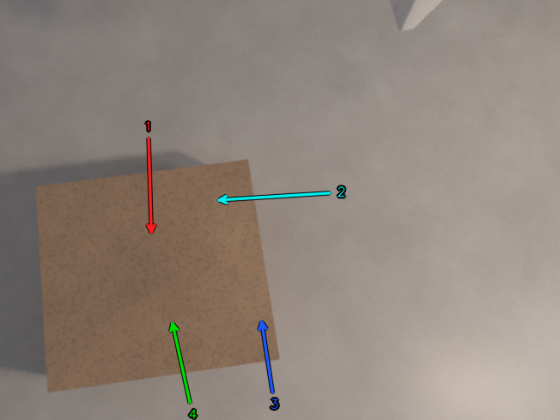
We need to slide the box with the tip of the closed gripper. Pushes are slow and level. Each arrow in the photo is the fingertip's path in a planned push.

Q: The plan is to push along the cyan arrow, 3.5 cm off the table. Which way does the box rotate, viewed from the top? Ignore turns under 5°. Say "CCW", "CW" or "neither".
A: CCW
